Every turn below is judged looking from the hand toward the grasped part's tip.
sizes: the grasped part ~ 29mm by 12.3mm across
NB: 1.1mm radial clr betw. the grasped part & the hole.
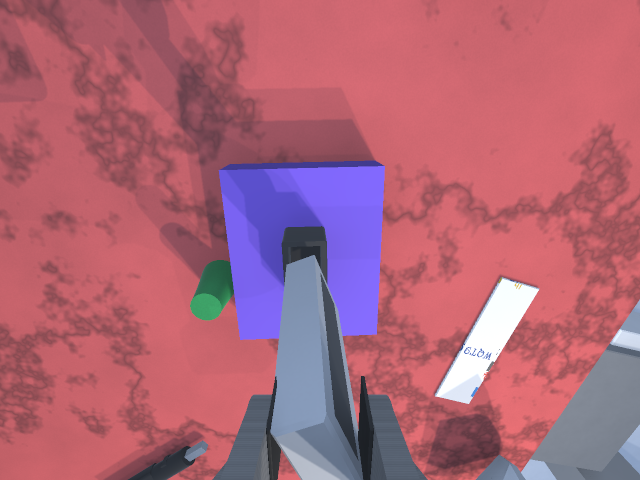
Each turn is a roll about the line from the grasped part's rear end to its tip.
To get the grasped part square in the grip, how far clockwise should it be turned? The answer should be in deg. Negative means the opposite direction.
20.6
